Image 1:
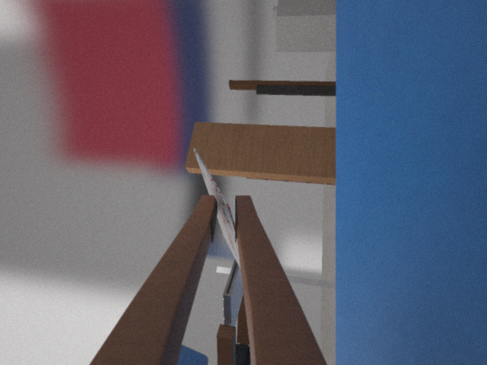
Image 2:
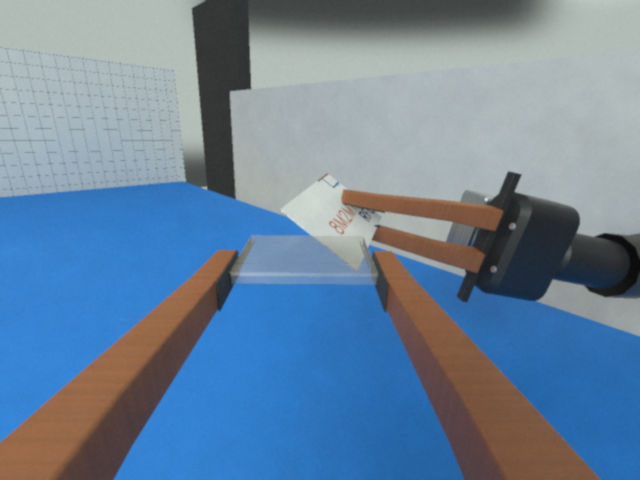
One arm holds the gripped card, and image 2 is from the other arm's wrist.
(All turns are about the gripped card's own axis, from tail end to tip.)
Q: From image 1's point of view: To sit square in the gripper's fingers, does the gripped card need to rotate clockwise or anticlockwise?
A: Clockwise

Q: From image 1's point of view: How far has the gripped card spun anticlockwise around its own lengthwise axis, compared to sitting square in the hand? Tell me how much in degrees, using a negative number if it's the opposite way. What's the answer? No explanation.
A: +23.8
